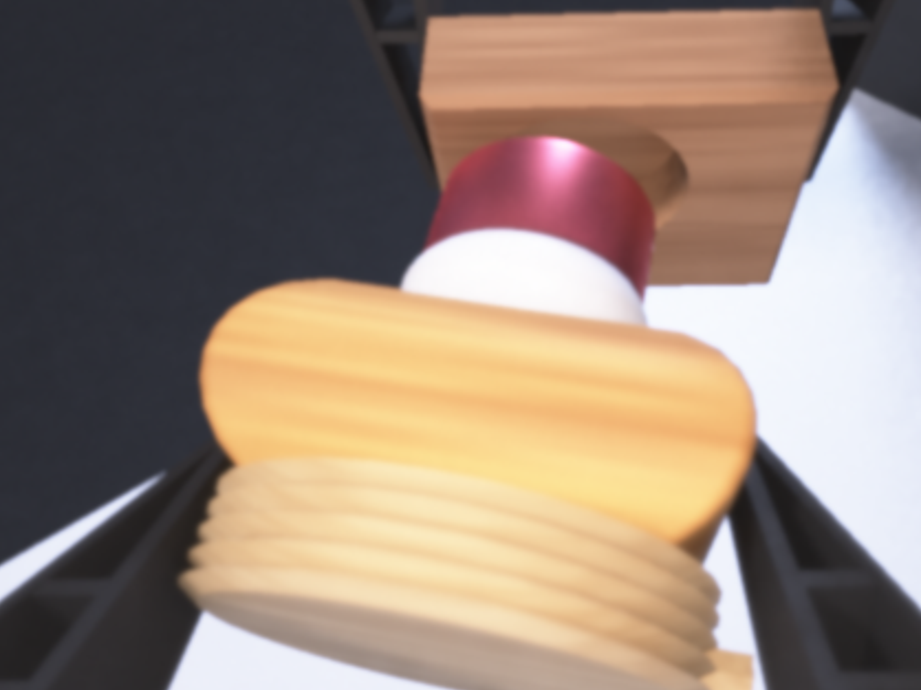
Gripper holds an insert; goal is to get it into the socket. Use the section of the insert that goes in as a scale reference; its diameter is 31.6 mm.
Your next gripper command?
Swing the insert's back end 11° right, pivoting on its tip. Move the insert 4.8 mm right and 6.5 mm farther from the camera. Then slide it straight in.
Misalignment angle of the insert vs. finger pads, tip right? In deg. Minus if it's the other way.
+11
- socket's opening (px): [582, 189]
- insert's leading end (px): [551, 206]
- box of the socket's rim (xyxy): [476, 117, 688, 248]
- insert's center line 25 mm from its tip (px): [516, 354]
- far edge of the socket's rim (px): [581, 249]
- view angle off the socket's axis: 52°
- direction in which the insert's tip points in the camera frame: [0.18, -0.82, 0.54]
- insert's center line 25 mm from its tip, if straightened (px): [551, 357]
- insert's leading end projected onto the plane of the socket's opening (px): [551, 163]
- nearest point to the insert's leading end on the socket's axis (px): [583, 231]
